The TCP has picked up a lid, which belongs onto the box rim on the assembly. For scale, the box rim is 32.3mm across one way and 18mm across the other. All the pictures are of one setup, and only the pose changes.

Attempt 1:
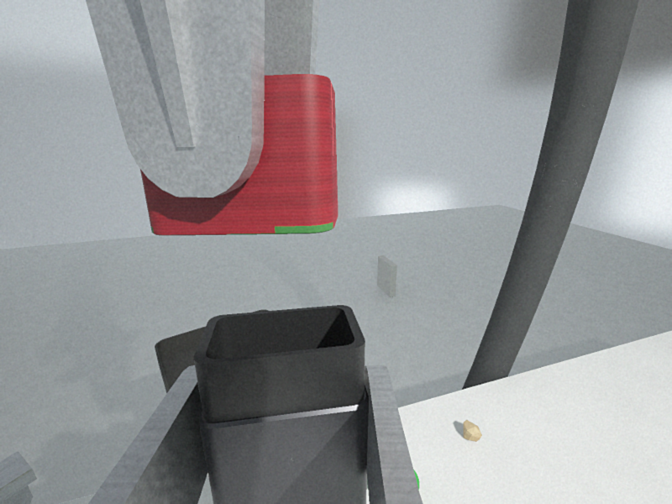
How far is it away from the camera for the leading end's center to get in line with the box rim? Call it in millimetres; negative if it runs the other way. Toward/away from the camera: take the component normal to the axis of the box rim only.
-12

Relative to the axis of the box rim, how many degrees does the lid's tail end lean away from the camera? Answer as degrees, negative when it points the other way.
2

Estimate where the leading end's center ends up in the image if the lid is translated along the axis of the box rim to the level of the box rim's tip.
(260, 306)

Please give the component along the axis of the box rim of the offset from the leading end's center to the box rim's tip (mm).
20 mm

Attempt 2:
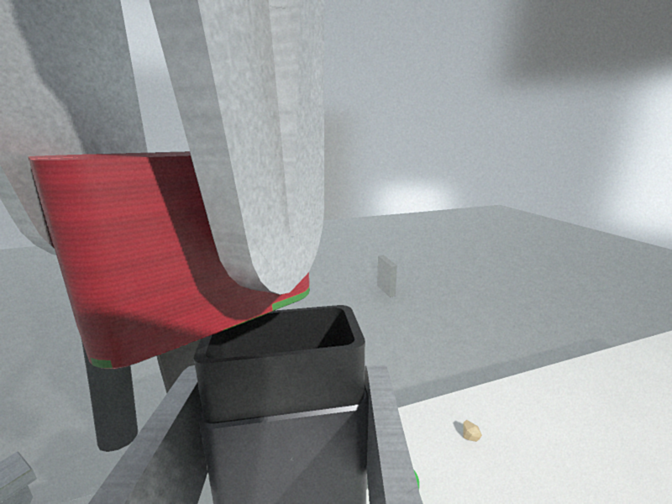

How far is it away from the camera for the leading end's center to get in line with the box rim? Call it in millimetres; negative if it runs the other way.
2

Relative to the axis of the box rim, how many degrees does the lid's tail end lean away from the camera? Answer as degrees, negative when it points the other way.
0

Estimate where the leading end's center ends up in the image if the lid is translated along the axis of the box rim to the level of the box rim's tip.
(210, 346)

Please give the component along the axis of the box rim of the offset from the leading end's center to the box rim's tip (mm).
9 mm

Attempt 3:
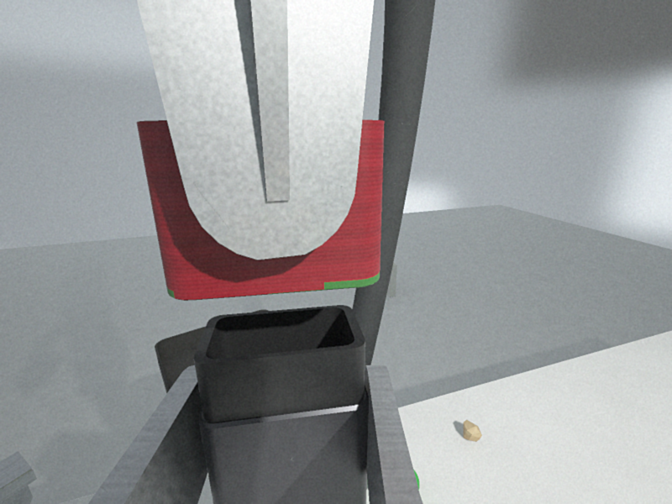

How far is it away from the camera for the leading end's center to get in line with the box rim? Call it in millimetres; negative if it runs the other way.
0

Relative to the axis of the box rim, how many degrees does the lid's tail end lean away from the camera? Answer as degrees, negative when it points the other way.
0

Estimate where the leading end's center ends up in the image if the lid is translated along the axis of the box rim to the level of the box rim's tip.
(282, 330)

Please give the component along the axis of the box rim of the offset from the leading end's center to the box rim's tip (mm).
13 mm

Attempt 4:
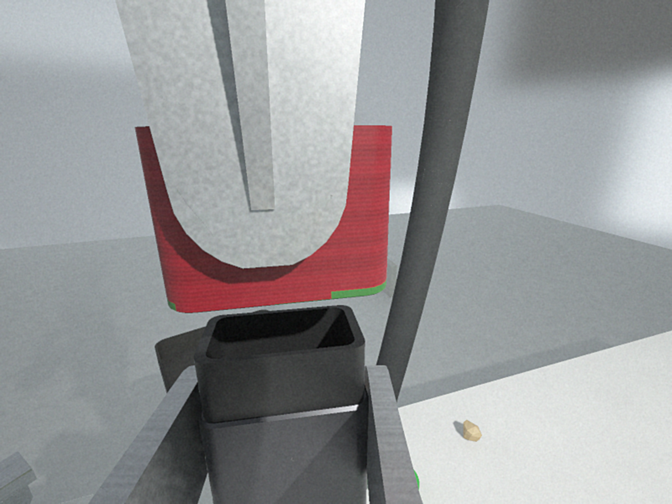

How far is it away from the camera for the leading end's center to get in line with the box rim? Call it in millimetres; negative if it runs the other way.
2

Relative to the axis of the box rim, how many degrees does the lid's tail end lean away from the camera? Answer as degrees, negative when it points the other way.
0

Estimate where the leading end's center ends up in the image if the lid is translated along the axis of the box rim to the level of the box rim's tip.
(285, 335)

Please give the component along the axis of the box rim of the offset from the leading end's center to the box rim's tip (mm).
13 mm

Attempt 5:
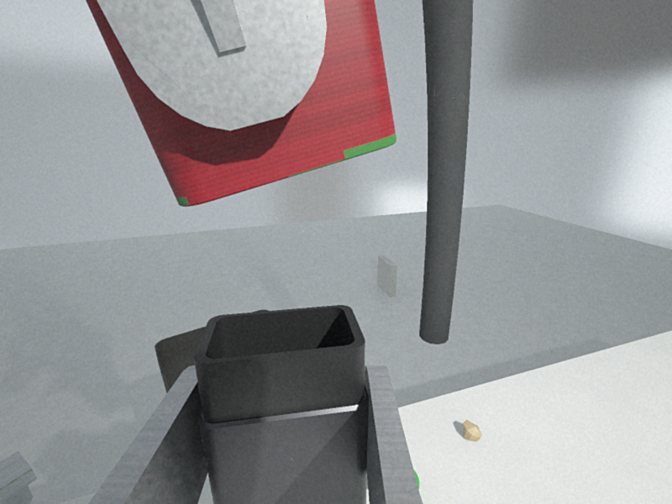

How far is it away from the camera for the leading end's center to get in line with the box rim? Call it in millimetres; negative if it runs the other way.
0

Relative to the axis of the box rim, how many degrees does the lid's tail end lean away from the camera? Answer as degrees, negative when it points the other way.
-4

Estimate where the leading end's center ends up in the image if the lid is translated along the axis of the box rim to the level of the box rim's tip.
(296, 327)

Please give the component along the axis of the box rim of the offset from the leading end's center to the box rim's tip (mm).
33 mm

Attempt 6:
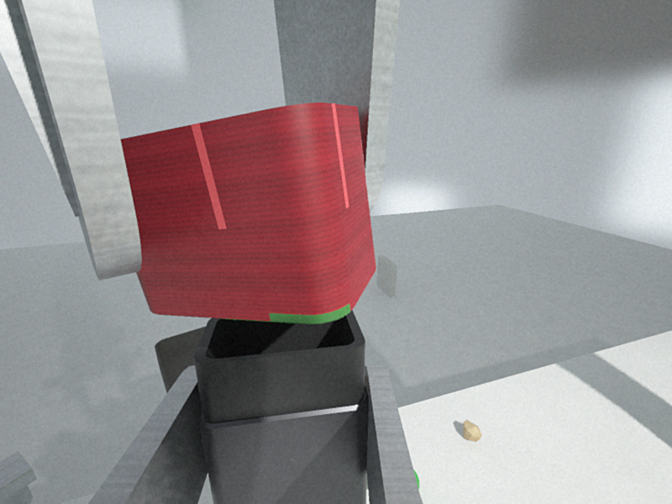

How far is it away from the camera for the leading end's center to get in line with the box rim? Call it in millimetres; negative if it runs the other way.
7

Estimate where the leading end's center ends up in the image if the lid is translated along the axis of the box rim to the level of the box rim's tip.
(271, 350)

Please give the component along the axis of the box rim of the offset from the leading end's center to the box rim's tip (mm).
13 mm

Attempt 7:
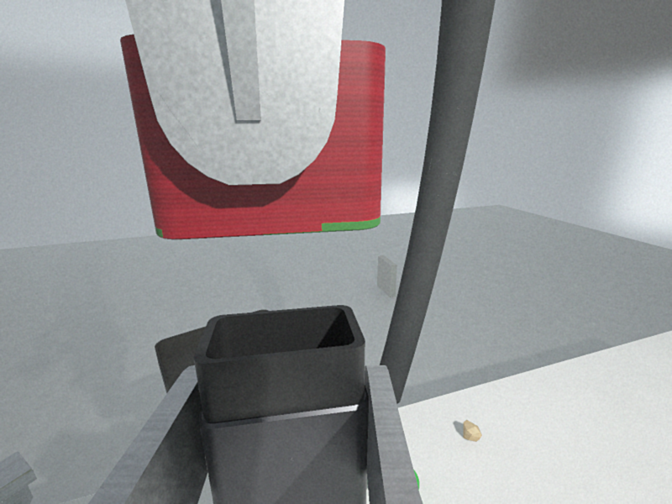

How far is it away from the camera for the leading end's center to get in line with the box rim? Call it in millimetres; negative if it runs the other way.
0

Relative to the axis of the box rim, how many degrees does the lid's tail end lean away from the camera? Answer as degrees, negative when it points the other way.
0

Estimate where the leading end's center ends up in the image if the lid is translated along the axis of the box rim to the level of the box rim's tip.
(282, 329)

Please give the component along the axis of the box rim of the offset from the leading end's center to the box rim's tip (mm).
23 mm

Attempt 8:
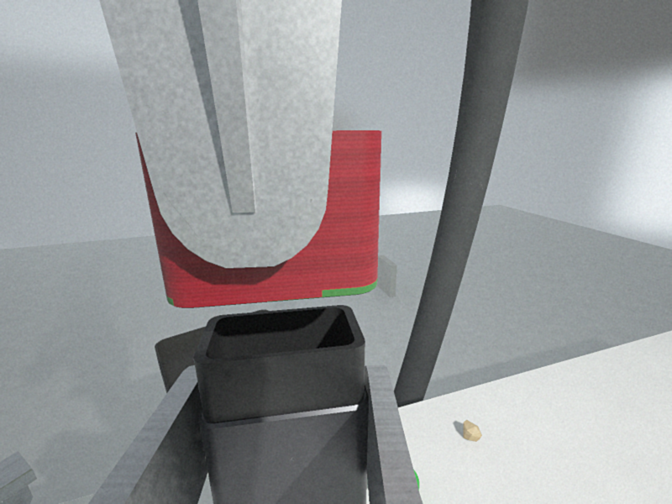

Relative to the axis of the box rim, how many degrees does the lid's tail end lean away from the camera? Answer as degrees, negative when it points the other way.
0

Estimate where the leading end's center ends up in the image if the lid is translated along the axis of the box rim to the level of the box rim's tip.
(281, 329)

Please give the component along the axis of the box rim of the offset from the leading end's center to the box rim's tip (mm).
12 mm
